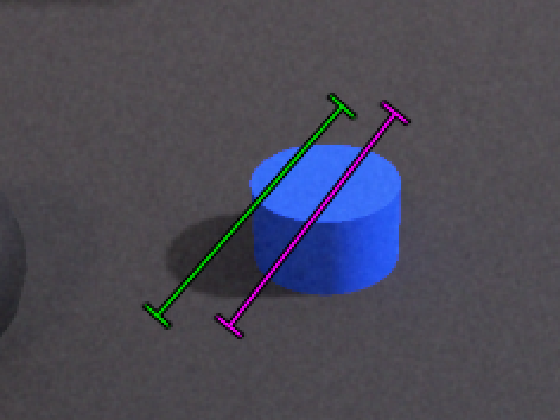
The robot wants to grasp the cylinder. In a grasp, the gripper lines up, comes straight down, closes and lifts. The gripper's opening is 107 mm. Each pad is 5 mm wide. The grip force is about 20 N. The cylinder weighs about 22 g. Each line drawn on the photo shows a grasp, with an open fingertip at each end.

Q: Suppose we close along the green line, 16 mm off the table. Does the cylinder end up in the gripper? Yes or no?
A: No
